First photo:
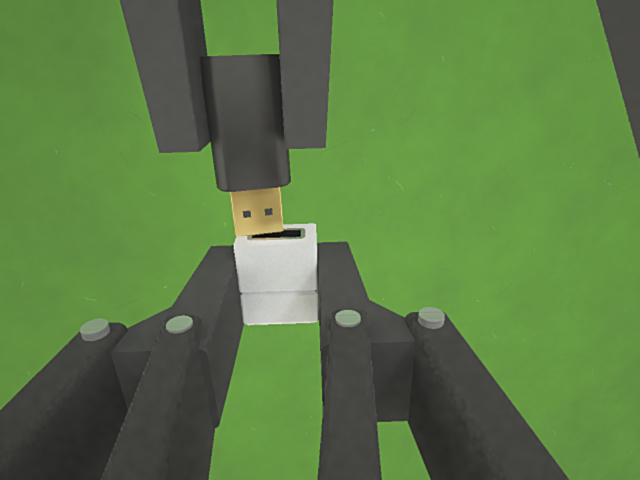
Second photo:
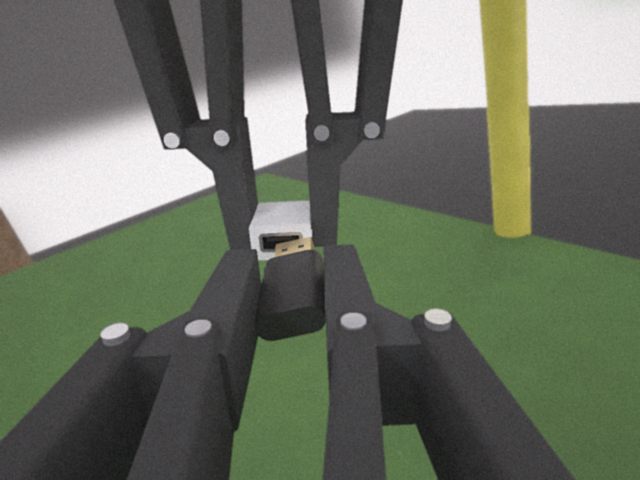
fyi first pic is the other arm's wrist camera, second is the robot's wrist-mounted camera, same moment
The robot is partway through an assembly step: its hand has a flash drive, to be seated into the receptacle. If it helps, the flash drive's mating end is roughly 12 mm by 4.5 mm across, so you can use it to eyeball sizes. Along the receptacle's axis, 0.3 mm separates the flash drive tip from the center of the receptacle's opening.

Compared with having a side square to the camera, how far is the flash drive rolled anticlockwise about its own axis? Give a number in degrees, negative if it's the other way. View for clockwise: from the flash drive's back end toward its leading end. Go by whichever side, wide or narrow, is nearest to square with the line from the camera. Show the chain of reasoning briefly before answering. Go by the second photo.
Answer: Across its leading end, its midline runs from (277, 250) to (312, 242)
Square to the camera, that would run from (277, 244) to (313, 247)
So it's rolled about 19° anticlockwise
So: 19

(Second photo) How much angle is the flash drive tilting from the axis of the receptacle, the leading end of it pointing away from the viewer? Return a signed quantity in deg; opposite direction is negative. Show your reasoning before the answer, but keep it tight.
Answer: Leading end at (295, 246)
30 mm back along its center line: (291, 298)
If it were straight, that would be at (289, 294)
The difference has a component of 3.0 px away from the viewer
At about 3.23 px/mm, that's 3.0 / 3.23 = 0.9 mm
Its back end leans asin(0.9 / 30) = 2° that way, so its leading end points toward the viewer
So: -2

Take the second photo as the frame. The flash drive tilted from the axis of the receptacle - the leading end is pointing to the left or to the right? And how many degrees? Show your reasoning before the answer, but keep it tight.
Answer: Leading end at (295, 246)
30 mm back along its center line: (291, 298)
If it were straight, that would be at (289, 294)
The difference has a component of 2.4 px to the right
At about 3.79 px/mm, that's 2.4 / 3.79 = 0.6 mm
Its back end leans asin(0.6 / 30) = 1° that way, so its leading end points to the left
So: 1 degree left

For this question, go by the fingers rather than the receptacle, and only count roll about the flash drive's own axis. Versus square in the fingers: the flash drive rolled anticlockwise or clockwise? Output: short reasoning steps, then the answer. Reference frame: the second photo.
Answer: Across its leading end, its midline runs from (277, 250) to (312, 242)
Square in the fingers, that would run from (277, 247) to (313, 245)
So it's rolled about 11° anticlockwise
So: anticlockwise

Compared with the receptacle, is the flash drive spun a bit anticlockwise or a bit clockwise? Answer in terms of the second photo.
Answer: anticlockwise

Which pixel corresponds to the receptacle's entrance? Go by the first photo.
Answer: (276, 234)

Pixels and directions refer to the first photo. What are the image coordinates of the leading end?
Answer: (259, 231)

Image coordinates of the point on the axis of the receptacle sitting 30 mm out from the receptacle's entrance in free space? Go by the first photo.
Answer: (267, 110)

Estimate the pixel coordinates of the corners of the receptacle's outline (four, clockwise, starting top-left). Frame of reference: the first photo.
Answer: (253, 231), (301, 229), (300, 237), (251, 238)

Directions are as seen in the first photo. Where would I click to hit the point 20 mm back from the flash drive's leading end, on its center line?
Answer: (251, 152)

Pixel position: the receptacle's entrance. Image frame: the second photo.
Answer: (281, 242)

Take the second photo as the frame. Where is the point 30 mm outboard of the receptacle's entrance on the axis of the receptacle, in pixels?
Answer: (272, 290)

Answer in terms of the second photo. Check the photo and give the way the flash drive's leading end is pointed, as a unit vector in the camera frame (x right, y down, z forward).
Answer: [-0.02, -0.44, 0.90]

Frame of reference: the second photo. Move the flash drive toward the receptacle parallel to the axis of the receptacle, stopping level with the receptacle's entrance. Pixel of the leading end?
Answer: (295, 245)

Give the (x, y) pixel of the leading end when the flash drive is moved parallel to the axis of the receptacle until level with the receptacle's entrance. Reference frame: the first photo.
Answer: (259, 232)
